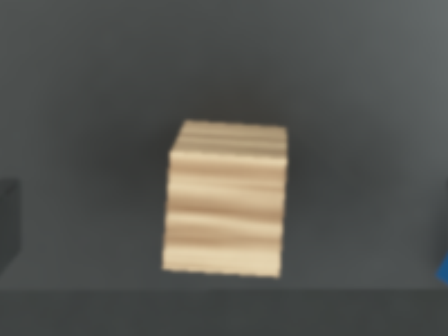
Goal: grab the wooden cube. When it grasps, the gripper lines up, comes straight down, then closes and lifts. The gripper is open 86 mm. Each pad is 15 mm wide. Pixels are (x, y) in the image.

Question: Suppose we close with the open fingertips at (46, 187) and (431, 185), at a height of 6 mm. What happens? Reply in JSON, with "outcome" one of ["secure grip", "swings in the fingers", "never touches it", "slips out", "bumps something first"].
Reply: {"outcome": "secure grip"}
